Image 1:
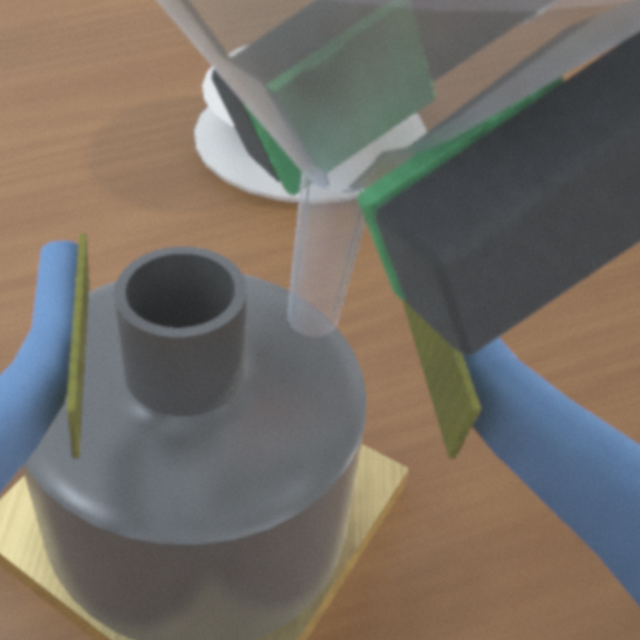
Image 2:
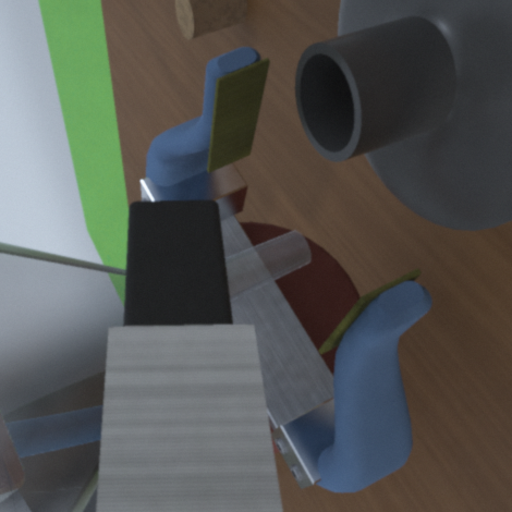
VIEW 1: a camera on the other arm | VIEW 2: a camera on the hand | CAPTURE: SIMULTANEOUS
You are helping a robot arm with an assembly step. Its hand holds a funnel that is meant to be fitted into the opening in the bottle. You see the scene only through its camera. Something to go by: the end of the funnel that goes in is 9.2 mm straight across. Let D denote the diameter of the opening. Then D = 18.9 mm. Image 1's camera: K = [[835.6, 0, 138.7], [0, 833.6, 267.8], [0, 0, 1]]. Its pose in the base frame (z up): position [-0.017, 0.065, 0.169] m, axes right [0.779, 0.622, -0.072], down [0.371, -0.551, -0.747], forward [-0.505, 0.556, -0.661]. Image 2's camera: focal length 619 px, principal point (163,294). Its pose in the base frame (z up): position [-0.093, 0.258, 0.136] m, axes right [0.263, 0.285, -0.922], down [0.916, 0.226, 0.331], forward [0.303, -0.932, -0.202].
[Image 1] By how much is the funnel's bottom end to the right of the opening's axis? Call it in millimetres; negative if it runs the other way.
20.8
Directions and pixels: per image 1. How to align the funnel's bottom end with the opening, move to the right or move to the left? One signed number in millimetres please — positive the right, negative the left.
-20.8
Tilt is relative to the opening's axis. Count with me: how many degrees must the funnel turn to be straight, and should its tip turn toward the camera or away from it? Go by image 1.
4 degrees, toward the camera.
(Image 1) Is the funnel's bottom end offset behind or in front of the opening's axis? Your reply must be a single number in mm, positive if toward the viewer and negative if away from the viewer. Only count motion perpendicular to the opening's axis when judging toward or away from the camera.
16.3
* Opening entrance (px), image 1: (179,288)
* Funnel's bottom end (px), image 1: (312,317)
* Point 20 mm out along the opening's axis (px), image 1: (174,195)
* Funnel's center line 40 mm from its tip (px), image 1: (356,83)
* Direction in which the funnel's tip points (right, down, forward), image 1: [0.02, 0.70, 0.71]
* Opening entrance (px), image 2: (325,104)
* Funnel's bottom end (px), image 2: (301,246)
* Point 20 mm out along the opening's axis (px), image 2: (232,133)
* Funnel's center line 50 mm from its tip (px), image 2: (77,346)
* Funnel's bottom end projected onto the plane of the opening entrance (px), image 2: (342,231)
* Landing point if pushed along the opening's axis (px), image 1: (308,363)
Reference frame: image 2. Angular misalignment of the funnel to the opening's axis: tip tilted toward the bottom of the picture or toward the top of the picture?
Up
